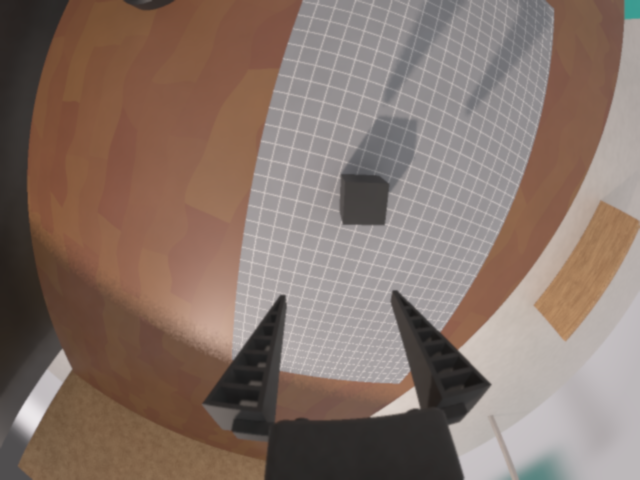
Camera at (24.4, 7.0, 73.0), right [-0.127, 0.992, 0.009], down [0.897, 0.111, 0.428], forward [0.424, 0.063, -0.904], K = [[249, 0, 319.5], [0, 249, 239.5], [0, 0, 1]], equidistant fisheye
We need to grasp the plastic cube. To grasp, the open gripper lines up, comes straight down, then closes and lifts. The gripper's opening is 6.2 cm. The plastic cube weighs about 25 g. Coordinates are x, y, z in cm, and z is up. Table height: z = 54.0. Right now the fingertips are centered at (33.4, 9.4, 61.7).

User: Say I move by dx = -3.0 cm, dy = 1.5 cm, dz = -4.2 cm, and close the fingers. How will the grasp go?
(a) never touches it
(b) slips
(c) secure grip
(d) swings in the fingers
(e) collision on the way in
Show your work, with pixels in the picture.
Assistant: Open fingertips: (317, 228) and (405, 226)
Their height above the table: 3.5 cm
Way in: clear.
Between the pads: nothing. They close 0.4 cm short of it.
Answer: a

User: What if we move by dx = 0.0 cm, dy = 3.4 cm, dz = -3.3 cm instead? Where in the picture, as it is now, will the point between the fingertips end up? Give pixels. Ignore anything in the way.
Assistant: (382, 273)

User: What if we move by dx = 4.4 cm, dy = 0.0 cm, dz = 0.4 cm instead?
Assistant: (328, 351)

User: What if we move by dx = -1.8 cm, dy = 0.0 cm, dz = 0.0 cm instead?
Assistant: (344, 274)

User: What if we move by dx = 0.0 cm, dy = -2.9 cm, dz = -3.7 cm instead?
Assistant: (295, 261)
